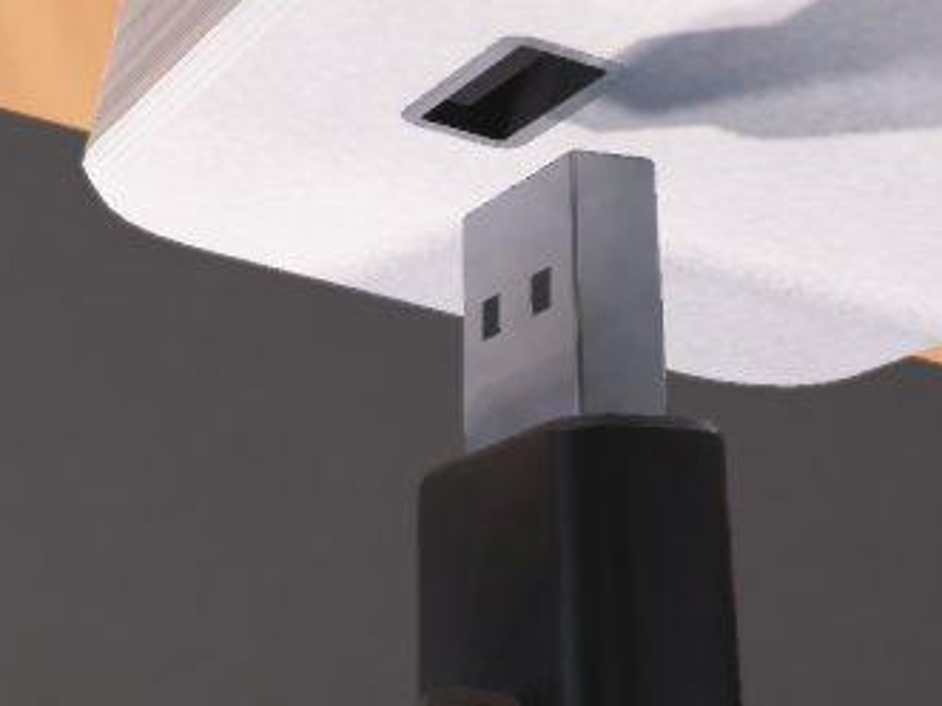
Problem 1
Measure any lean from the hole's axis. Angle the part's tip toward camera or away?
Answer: away
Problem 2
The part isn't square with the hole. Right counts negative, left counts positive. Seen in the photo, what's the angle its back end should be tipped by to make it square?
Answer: 9°
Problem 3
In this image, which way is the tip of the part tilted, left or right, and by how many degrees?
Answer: Left, 9 degrees
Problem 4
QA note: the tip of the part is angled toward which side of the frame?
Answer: Left
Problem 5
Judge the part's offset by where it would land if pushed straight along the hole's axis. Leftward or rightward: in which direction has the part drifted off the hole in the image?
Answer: Rightward
